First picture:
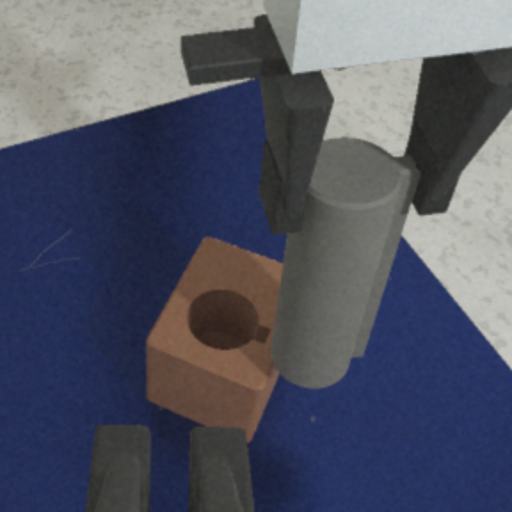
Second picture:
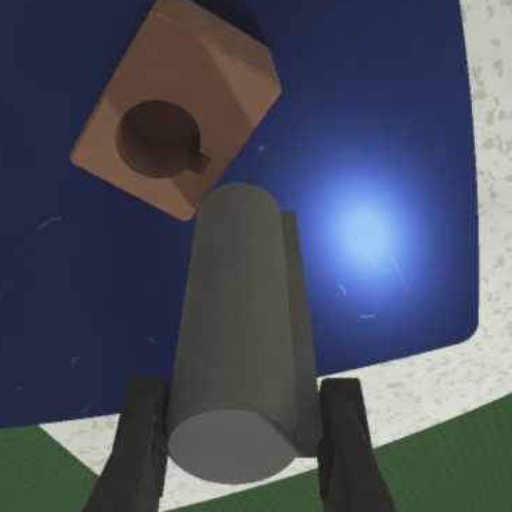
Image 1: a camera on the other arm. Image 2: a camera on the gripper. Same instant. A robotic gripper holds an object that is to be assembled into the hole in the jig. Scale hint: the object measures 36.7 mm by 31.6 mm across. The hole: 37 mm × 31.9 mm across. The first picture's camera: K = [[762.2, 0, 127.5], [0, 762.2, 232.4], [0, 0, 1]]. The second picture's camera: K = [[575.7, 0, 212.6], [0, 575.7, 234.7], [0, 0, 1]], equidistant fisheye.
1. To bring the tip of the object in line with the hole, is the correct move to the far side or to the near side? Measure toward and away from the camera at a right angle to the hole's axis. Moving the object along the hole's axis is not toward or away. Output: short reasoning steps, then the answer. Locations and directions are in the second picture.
The second picture: leading end at [239, 218], hole at [157, 140]
The first picture: leading end at [309, 355], hole at [222, 318]
Let g be the gap along the axis, d the offset away from the second picture's camera, and s the offset to the right in the second picture
s ≈ 32.2 mm
In the second picture it looks 21.5 mm out along the axis: 0.42 g + 0.89 d - 0.17 s = 21.5
In the first picture it looks -9.4 mm out along the axis: 0.56 g - 0.81 d + 0.18 s = -9.4
Solving: g = 9.9 mm, d = 25.6 mm
Final answer: Near side
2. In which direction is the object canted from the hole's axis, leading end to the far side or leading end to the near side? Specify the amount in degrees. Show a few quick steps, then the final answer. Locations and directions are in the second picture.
Leading end at [239, 218]
50 mm back along its center line: [236, 301]
If it were straight, that would be at [243, 305]
The difference has a component of 3.3 px to the near side
At about 2.53 px/mm, that's 3.3 / 2.53 = 1.3 mm
Its tail end leans asin(1.3 / 50) = 1° that way, so its leading end points to the far side
Final answer: 1 degree to the far side
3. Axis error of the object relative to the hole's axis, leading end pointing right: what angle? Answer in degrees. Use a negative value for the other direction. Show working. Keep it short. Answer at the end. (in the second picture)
Leading end at [239, 218]
50 mm back along its center line: [236, 301]
If it were straight, that would be at [243, 305]
The difference has a component of 7.3 px left
At about 3.28 px/mm, that's 7.3 / 3.28 = 2.2 mm
Its tail end leans asin(2.2 / 50) = 3° that way, so its leading end points right
Final answer: 3
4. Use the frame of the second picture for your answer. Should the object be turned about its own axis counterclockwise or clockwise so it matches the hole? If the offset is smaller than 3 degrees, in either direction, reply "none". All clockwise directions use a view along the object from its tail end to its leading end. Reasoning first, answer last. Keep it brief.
Across its leading end, its midline runs from [193, 218] to [284, 219]
Matched to the hole, that would run from [200, 196] to [276, 240]
So it's rolled about 33° counterclockwise
Final answer: Clockwise
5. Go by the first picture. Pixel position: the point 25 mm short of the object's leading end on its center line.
[317, 320]
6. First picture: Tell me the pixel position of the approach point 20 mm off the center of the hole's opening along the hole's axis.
[226, 292]
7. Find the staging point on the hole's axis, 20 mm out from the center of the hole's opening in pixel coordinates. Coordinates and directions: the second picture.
[152, 164]
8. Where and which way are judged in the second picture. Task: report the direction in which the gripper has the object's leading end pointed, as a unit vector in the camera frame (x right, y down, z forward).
[0.05, -0.52, 0.85]
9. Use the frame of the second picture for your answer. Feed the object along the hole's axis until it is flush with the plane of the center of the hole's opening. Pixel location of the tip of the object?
[238, 205]
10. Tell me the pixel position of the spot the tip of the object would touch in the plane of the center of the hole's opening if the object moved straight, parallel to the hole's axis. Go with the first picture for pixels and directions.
[305, 367]
